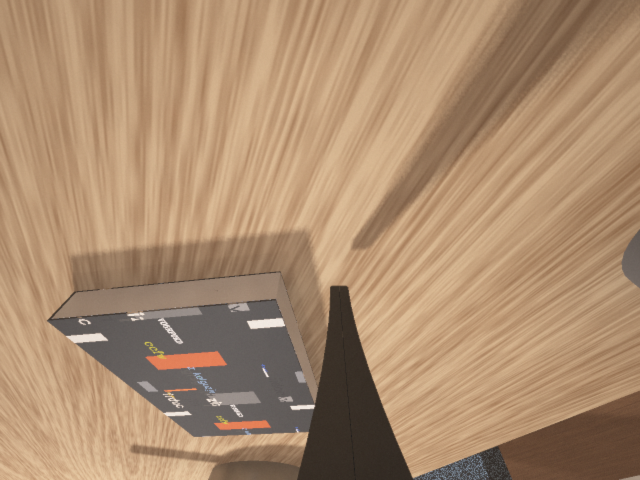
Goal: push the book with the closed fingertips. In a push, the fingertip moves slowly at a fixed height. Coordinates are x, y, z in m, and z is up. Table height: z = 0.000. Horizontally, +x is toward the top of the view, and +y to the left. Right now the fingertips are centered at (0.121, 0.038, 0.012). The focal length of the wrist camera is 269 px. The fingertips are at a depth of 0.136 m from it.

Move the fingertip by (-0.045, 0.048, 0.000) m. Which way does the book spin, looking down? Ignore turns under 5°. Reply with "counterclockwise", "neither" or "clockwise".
counterclockwise

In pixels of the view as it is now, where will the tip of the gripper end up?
(257, 338)

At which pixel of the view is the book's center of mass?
(225, 376)
